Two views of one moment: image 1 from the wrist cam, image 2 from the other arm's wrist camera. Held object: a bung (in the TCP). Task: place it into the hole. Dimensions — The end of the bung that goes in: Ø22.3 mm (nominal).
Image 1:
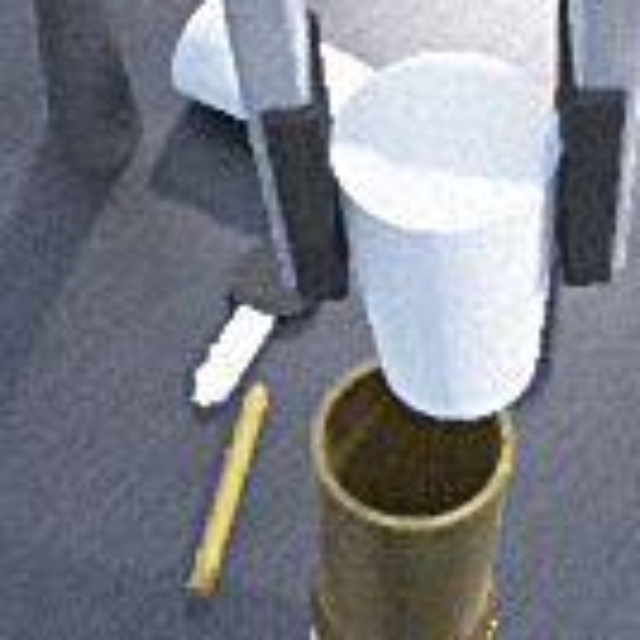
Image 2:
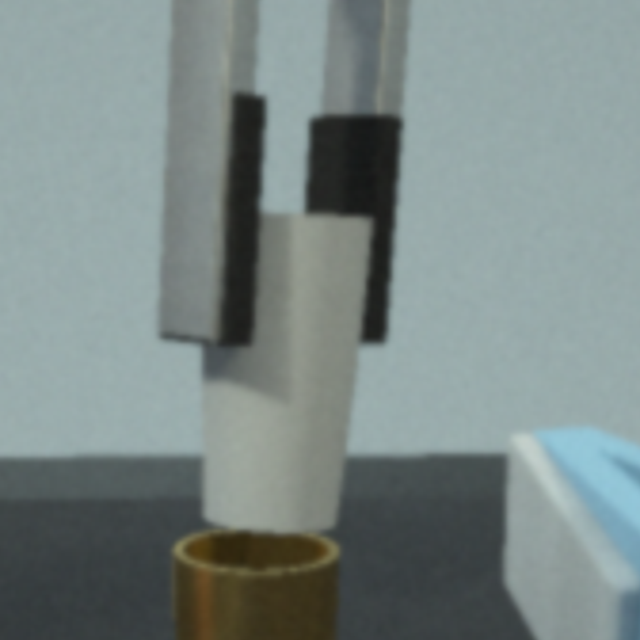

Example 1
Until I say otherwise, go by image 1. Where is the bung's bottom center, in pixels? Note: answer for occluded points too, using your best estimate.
(458, 351)

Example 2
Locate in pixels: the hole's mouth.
(412, 438)

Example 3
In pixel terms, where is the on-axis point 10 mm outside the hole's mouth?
(415, 399)

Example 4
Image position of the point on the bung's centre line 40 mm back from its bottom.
(447, 159)

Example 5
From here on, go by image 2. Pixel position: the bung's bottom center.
(269, 519)

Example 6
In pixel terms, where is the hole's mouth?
(256, 549)

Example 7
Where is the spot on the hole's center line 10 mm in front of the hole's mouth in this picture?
(256, 486)

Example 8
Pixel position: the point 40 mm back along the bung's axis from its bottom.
(286, 241)

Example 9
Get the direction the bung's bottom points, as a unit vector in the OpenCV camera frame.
[-0.05, 0.98, 0.20]

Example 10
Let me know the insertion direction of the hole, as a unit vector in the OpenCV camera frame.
[0.00, 0.96, 0.27]

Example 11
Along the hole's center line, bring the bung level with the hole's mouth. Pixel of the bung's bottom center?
(269, 567)

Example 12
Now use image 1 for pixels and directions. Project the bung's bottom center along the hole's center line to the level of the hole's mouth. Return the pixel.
(455, 381)

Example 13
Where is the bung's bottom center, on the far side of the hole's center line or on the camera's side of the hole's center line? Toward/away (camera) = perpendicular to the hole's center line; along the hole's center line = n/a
Far side

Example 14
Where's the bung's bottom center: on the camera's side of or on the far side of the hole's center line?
Far side

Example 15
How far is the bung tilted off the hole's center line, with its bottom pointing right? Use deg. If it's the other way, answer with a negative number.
5

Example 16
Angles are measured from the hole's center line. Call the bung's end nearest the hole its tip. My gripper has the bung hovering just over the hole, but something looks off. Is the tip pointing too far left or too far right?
Too far right.

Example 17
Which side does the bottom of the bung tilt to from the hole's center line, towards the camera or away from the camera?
Away

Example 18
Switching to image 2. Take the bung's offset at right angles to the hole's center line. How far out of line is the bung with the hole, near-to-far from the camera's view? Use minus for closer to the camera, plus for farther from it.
-9.9 mm

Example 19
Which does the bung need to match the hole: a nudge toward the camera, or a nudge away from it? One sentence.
It needs a nudge away from the camera.
